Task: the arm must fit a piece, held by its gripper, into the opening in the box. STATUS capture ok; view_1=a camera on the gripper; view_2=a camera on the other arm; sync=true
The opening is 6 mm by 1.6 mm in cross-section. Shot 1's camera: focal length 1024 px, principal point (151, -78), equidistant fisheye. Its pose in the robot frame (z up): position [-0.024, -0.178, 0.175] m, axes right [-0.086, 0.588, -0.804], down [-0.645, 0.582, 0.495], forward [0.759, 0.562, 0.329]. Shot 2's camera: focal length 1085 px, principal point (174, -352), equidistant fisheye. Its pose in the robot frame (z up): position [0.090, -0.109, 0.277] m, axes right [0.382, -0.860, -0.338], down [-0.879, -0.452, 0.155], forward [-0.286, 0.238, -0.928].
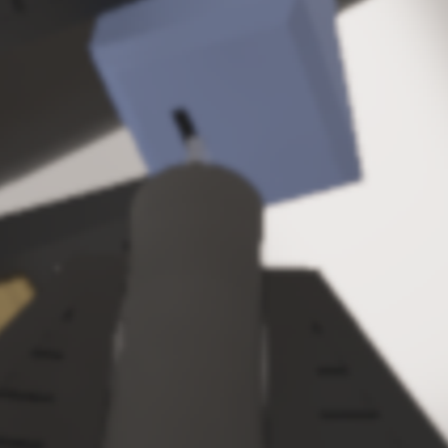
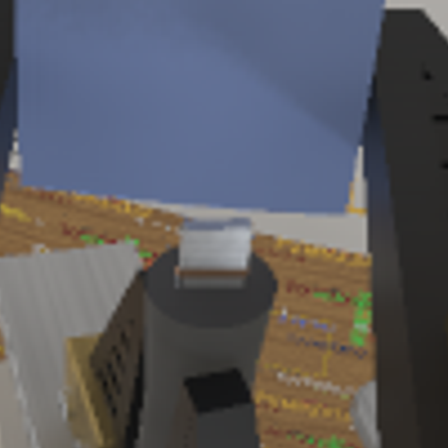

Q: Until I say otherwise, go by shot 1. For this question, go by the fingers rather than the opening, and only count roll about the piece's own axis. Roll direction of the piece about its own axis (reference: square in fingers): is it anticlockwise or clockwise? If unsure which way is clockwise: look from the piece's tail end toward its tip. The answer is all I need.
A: anticlockwise
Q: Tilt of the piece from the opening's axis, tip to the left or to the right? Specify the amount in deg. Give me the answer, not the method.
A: 0.0 degrees
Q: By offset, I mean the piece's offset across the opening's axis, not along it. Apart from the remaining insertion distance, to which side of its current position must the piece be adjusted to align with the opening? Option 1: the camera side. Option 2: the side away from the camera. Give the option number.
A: 2
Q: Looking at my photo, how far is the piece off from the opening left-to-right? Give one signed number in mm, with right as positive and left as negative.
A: +1.4 mm
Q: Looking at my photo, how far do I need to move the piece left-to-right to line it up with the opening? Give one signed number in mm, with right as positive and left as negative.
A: -1.4 mm
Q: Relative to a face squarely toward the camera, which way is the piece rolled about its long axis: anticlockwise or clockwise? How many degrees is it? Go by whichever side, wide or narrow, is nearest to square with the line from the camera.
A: anticlockwise, 14.3 degrees
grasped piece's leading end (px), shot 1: (202, 162)
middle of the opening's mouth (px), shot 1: (188, 133)
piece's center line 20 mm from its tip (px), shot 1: (192, 327)
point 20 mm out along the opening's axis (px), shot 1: (176, 277)
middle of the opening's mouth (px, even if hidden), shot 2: (201, 171)
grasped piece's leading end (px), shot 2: (217, 224)
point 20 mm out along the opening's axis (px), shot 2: (186, 334)
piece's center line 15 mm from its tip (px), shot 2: (205, 336)
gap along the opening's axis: 7.8 mm
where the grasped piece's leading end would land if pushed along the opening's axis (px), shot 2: (225, 154)
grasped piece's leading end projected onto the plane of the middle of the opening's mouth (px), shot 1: (205, 113)
